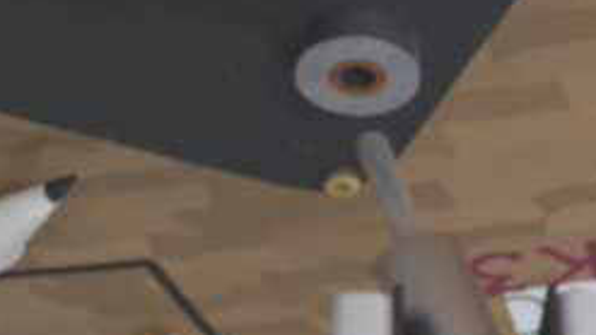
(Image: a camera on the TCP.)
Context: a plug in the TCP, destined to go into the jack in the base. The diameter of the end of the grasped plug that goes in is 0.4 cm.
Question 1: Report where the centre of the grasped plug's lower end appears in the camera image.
(369, 139)
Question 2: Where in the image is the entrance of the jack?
(357, 77)
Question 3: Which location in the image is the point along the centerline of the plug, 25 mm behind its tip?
(437, 307)
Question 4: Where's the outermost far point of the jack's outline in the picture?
(357, 89)
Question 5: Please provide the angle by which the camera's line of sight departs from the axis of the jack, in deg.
51°
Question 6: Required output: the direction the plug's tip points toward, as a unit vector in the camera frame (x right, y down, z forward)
[-0.33, -0.69, 0.64]
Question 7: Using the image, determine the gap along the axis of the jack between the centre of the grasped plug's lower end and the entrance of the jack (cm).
0.76 cm
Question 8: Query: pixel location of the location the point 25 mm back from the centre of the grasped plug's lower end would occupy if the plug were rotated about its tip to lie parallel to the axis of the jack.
(364, 319)
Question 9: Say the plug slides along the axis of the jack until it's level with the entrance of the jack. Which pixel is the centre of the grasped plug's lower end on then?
(370, 91)
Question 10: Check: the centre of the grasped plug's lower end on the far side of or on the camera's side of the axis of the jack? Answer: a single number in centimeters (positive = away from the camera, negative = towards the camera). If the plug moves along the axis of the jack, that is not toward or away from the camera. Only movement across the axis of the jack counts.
0.27
